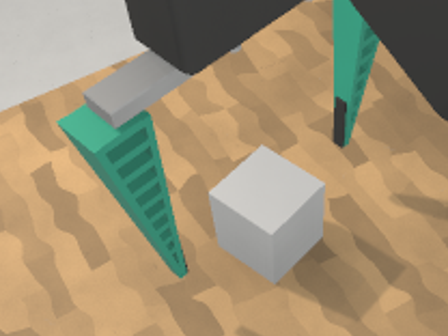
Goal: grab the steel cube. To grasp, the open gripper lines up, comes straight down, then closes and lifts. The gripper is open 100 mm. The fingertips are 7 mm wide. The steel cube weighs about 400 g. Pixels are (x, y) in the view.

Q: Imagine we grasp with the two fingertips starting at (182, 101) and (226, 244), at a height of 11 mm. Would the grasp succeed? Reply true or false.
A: false
